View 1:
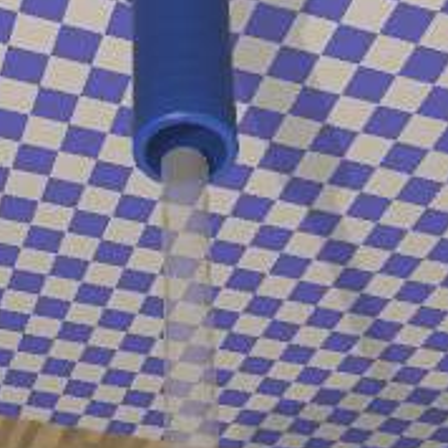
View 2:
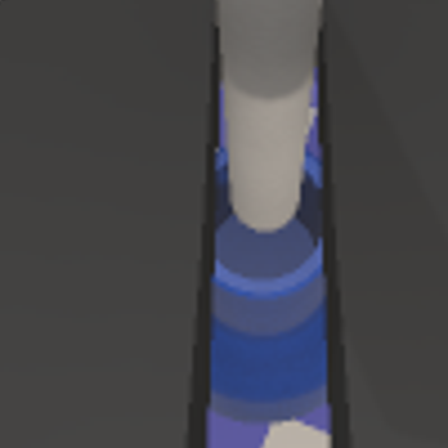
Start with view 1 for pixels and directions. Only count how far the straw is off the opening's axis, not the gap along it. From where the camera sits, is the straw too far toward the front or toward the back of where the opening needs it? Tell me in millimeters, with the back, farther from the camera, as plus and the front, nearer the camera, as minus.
+1.6 mm
